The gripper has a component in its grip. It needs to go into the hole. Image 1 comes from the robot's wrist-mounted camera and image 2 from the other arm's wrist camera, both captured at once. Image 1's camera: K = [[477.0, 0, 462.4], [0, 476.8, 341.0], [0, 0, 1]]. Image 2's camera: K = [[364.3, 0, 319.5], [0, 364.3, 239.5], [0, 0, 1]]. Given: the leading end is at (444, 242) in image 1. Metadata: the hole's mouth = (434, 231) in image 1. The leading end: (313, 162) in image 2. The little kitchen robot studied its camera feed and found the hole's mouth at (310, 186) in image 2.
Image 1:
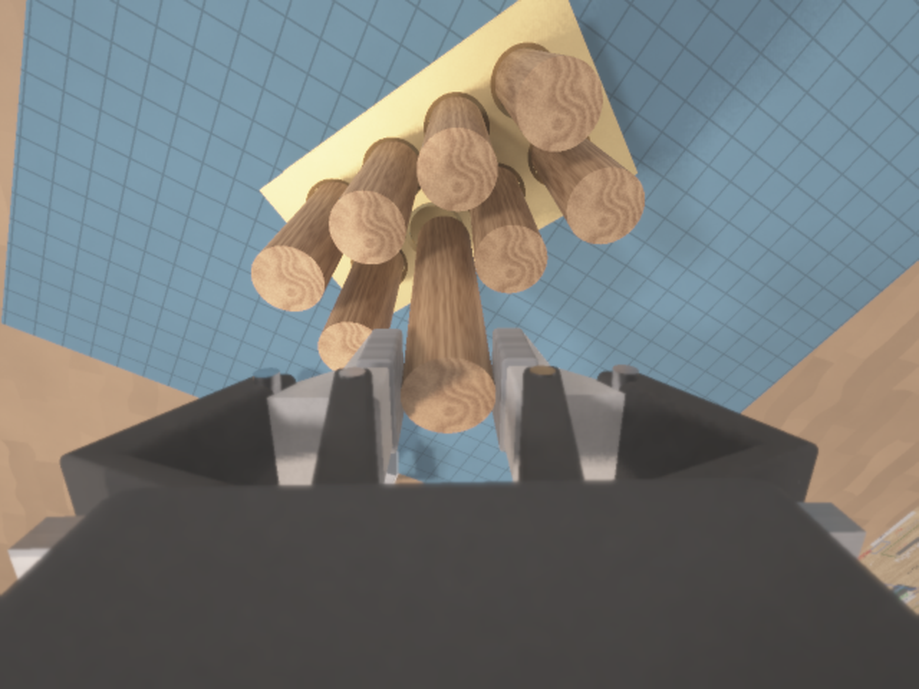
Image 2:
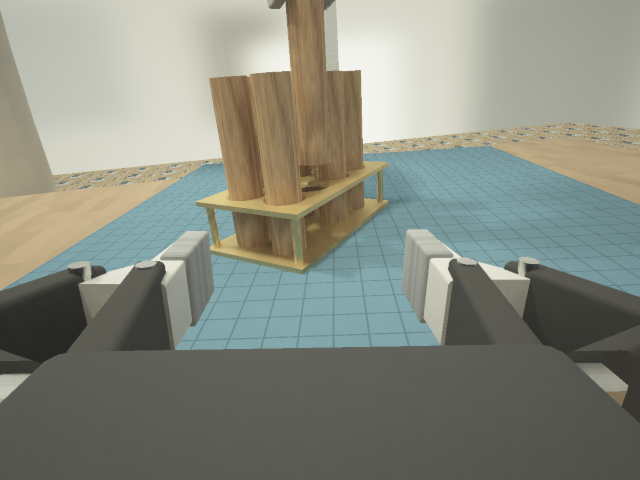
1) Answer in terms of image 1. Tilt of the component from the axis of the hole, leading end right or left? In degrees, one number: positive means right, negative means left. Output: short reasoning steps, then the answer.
Leading end at (444, 242)
50 mm back along its center line: (445, 294)
If it were straight, that would be at (441, 297)
The difference has a component of 4.2 px right
At about 3.06 px/mm, that's 4.2 / 3.06 = 1.4 mm
Its back end leans asin(1.4 / 50) = 2° that way, so its leading end points left
So: -2
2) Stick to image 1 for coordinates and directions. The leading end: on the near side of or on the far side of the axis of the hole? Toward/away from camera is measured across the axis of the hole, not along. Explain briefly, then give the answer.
Image 1: leading end at (444, 242), hole at (434, 231)
Image 2: leading end at (313, 162), hole at (310, 186)
Let g be the gap along the axis, d the offset away from image 1's camera, and s the offset to the right in image 1
s ≈ 4.4 mm
In image 1 it looks 3.8 mm out along the axis: 0.34 g + 0.94 d - 0.03 s = 3.8
In image 2 it looks 15.5 mm out along the axis: 0.97 g - 0.24 d + 0.08 s = 15.5
Solving: g = 15.3 mm, d = -1.3 mm
So: near side
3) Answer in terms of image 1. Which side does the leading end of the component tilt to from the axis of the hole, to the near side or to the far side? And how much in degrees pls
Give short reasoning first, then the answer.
If it were straight, the component would be seen about 21° from end-on
It's seen about 20° from end-on
Its back end leans 21 - 20 = 1° to the near side, so its leading end points to the far side
So: far side, 1 deg
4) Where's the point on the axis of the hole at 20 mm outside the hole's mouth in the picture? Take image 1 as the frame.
(432, 248)
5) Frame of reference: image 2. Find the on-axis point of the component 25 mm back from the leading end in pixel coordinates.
(311, 123)
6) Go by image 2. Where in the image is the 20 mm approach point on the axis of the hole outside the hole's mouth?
(307, 156)
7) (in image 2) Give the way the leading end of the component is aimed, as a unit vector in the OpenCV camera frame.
[0.05, 0.93, 0.36]
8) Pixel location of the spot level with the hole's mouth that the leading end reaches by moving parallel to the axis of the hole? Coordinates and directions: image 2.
(315, 185)
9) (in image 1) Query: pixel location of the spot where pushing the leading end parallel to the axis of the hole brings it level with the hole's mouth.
(444, 229)
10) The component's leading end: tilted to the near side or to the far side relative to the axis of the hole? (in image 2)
near side
